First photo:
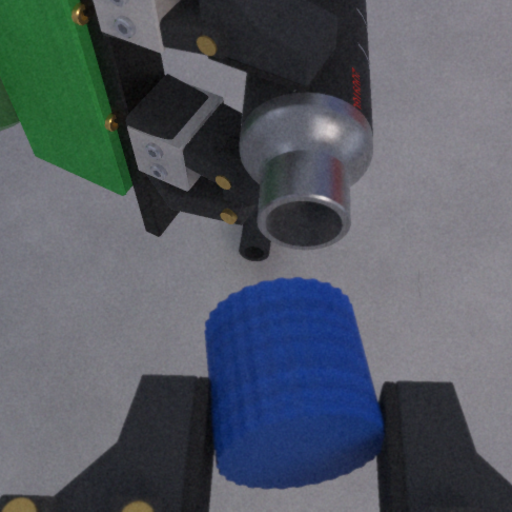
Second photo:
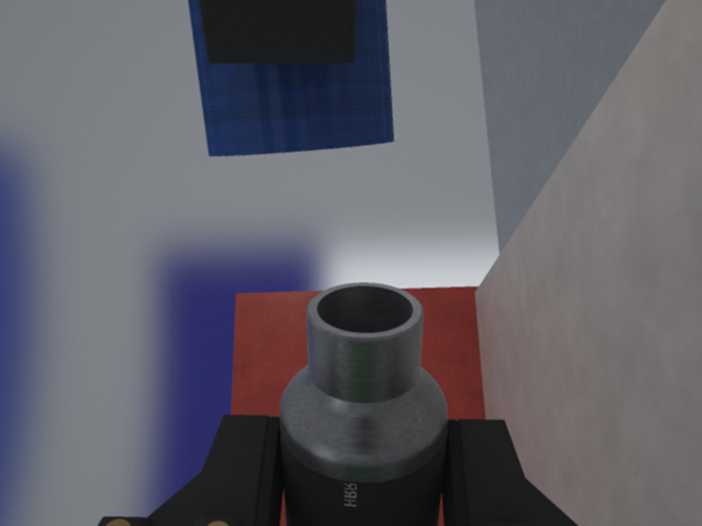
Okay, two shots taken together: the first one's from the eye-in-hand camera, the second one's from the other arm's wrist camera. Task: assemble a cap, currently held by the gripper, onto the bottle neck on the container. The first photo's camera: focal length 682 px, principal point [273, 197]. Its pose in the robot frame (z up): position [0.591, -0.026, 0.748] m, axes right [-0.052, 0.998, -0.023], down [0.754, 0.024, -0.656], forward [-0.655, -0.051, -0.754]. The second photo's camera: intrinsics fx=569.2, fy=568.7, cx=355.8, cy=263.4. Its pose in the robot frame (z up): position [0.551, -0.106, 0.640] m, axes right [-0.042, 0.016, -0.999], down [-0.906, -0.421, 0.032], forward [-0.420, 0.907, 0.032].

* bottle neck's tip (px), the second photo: [365, 307]
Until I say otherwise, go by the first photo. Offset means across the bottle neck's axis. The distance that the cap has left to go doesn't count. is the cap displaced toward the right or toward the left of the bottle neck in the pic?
toward the left
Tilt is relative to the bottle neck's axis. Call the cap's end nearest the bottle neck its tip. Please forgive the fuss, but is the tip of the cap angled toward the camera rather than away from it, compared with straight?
No
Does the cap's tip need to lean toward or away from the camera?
It needs to lean toward the camera.
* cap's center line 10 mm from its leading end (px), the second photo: [295, 70]
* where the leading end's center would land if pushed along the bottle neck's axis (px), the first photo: [285, 197]
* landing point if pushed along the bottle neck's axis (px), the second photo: [308, 318]
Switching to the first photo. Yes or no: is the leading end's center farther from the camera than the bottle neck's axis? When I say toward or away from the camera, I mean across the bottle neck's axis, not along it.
no
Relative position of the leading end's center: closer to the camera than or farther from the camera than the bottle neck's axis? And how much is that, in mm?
closer, 8.7 mm
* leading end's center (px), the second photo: [302, 148]
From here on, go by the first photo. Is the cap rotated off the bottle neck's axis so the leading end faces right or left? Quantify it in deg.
left, 11°
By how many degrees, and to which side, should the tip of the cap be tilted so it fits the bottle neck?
11° to the right
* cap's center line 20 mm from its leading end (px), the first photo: [299, 439]
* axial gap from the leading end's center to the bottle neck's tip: 26.4 mm
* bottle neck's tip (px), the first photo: [303, 224]
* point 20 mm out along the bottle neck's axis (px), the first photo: [301, 314]
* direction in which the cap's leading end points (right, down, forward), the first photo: [-0.14, -0.72, 0.68]
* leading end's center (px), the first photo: [279, 322]
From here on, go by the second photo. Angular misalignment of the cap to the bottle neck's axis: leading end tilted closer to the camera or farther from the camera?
closer
